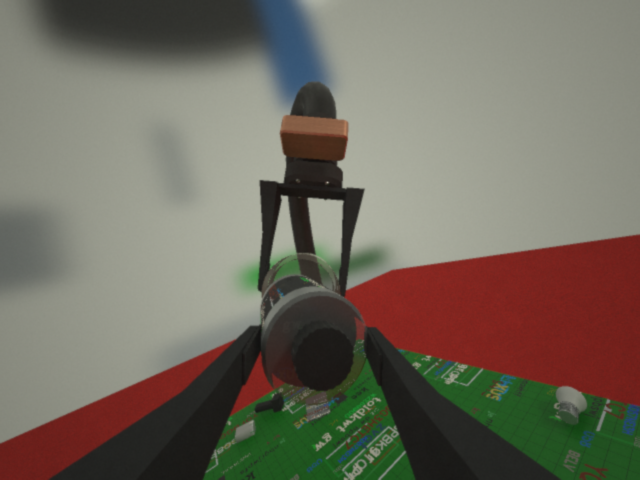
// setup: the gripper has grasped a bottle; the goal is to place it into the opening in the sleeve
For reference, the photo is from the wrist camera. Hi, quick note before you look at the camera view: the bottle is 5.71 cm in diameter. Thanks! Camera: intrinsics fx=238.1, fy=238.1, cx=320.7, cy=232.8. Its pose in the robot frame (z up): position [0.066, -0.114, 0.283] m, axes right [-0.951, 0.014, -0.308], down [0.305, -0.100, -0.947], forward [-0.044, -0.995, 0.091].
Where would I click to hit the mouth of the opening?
(301, 293)
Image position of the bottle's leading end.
(293, 306)
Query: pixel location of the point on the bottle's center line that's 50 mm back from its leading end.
(303, 323)
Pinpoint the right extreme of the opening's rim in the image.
(334, 293)
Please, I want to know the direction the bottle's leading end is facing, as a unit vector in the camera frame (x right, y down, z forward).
[-0.25, 0.07, 0.97]
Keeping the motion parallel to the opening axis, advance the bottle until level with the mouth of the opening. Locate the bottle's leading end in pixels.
(295, 300)
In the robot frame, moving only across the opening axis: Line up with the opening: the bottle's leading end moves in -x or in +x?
-x
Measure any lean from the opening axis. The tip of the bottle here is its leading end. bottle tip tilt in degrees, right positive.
-13
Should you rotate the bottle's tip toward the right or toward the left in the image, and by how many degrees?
Toward the right, 13°
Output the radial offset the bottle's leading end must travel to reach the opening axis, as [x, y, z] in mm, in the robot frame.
[-7.3, 0.2, 5.4]
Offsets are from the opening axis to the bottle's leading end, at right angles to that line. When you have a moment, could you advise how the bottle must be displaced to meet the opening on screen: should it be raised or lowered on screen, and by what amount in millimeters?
Raised, 7 mm
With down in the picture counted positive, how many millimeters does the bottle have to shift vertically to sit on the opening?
-7 mm
